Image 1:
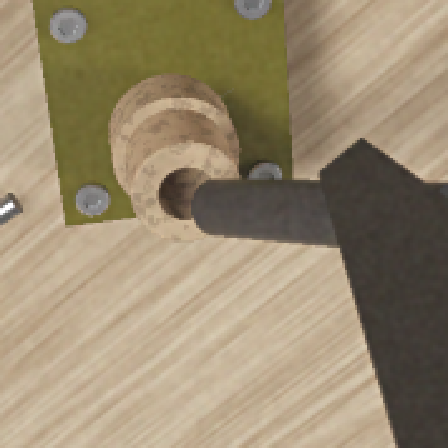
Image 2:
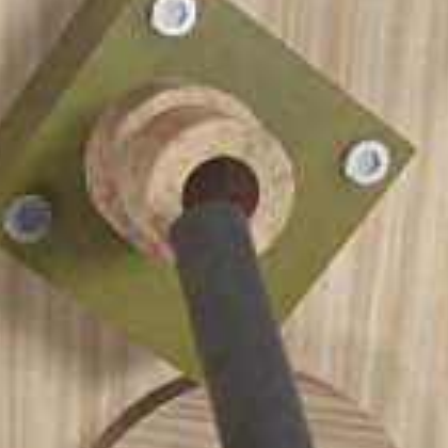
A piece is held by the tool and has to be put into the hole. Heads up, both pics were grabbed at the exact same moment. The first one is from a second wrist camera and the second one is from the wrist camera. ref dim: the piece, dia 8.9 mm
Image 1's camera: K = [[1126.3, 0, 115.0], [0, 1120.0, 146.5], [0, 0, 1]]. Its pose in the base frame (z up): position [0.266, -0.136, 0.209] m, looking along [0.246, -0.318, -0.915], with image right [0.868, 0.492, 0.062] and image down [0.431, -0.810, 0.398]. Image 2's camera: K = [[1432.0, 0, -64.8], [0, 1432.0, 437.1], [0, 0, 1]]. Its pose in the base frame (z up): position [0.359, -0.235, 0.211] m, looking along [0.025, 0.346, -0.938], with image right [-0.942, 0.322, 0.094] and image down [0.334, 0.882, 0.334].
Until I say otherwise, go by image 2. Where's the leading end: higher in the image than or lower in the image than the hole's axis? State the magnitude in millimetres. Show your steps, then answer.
Leading end at (207, 229), hole at (220, 196)
Gap along the axis ≈ 4.8 mm
Pushed straight in, it lands at (196, 221)
Its miss has a component of 24.7 px down in the image
Scale that way ≈ 8.67 px/mm
Offset = 24.7 / 8.67 = 2.8 mm
Final answer: lower, 2.8 mm
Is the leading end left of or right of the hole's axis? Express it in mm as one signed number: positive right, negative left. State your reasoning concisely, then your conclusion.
Leading end at (207, 229), hole at (220, 196)
Gap along the axis ≈ 4.8 mm
Pushed straight in, it lands at (196, 221)
Its miss has a component of 22.5 px left
Scale that way ≈ 8.51 px/mm
Offset = 22.5 / 8.51 = 2.6 mm
Final answer: -2.6
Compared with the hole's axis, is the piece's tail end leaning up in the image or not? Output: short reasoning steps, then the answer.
Leading end at (207, 229)
20 mm back along its center line: (245, 366)
If it were straight, that would be at (262, 269)
The difference has a component of 105.9 px down in the image
At about 9.58 px/mm, that's 105.9 / 9.58 = 11.1 mm
Its tail end leans asin(11.1 / 20) = 34° that way, so its leading end points up in the image
Final answer: no
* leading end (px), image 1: (215, 207)
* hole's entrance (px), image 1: (186, 193)
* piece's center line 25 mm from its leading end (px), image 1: (317, 212)
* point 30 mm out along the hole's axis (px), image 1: (214, 292)
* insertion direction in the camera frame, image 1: [-0.06, -0.40, 0.92]
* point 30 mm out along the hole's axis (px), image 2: (309, 251)
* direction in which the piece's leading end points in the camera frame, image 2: [-0.08, -0.80, 0.60]
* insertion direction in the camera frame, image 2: [-0.09, -0.33, 0.94]
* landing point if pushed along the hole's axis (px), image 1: (211, 193)
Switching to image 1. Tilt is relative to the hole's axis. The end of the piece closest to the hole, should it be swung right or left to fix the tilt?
It should be swung right.
